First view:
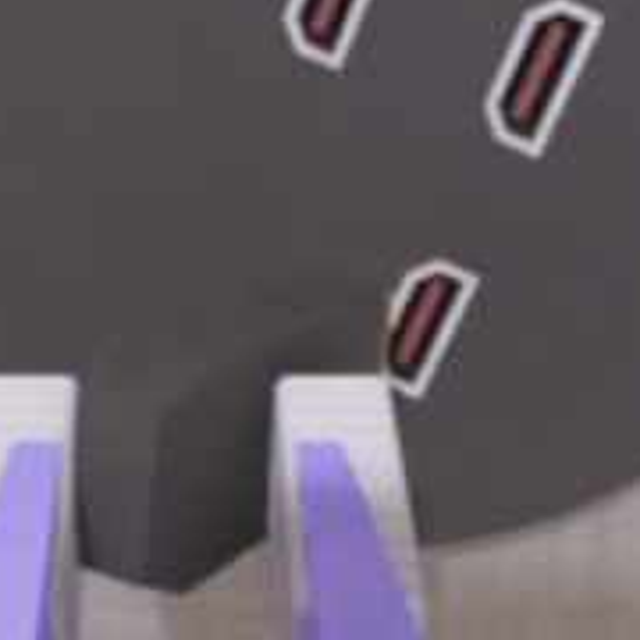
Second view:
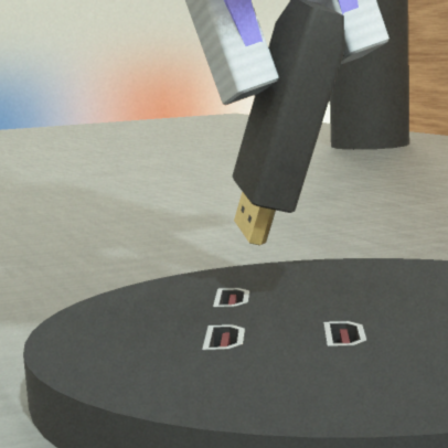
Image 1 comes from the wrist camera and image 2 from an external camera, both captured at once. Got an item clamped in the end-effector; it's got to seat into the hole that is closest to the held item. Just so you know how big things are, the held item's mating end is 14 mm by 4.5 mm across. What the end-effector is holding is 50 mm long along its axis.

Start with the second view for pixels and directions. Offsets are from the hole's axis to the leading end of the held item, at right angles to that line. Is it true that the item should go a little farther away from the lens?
Yes

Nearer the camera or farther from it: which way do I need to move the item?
Farther from it.

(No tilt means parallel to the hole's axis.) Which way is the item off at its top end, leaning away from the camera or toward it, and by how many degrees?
Toward the camera, 7.3°

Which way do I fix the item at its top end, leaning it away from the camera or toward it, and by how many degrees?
Away from the camera, 7.3°

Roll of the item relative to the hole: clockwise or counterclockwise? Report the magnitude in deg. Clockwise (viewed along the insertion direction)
counterclockwise, 17.2°

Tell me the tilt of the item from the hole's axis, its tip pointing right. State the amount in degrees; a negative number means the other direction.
-17.9

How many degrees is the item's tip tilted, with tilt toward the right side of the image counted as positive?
-17.9°

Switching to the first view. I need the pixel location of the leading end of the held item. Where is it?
[367, 354]

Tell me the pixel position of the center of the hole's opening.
[418, 326]

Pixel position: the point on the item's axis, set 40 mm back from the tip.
[174, 453]

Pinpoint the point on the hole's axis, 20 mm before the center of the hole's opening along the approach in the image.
[396, 408]

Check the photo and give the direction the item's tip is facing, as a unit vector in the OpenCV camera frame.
[0.50, -0.26, 0.82]

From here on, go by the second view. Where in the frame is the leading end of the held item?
[250, 234]

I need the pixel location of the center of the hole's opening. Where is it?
[232, 297]

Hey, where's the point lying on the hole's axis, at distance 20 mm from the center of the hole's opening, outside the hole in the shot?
[228, 208]

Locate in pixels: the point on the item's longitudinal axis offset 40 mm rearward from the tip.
[303, 53]

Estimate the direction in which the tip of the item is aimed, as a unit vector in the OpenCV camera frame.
[-0.26, 0.89, 0.37]

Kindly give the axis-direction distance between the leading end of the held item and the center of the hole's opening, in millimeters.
14.3 mm

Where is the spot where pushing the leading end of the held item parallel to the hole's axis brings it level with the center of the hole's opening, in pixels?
[253, 297]

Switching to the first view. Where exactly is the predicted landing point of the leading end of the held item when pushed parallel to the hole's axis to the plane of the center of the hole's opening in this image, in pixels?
[385, 300]

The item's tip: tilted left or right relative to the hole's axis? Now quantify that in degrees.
right, 17.2°

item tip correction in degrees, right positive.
-17.2
